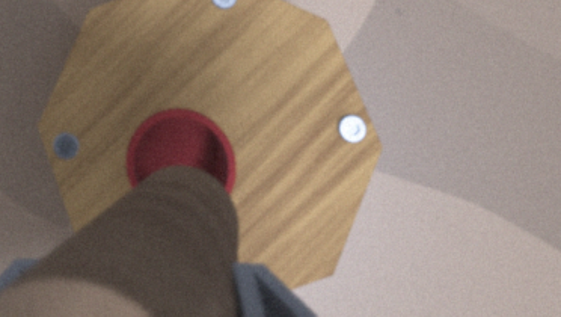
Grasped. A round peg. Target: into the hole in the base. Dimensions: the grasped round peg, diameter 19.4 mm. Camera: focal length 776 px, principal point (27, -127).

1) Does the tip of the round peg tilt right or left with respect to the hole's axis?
right
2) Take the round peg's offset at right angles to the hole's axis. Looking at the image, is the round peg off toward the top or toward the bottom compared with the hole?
It's off toward the top of the image.
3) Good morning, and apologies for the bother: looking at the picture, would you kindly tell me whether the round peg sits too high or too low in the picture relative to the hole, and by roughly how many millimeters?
Too high, by 1.6 mm
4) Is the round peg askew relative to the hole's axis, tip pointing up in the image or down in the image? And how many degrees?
down, 5.9°
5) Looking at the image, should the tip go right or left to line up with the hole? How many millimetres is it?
right, 5.2 mm
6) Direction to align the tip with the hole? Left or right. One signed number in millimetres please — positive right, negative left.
5.2
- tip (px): (183, 222)
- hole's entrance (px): (180, 165)
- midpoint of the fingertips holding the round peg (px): (137, 274)
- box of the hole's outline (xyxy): [133, 116, 228, 215]
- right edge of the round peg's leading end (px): (239, 225)
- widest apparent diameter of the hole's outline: 100 px
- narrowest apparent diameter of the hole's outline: 93 px
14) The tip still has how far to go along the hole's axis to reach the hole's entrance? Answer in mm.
Unclear when looking along the axis: roughly 50 to 73 mm. A look from the side would settle it.
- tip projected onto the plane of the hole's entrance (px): (160, 158)
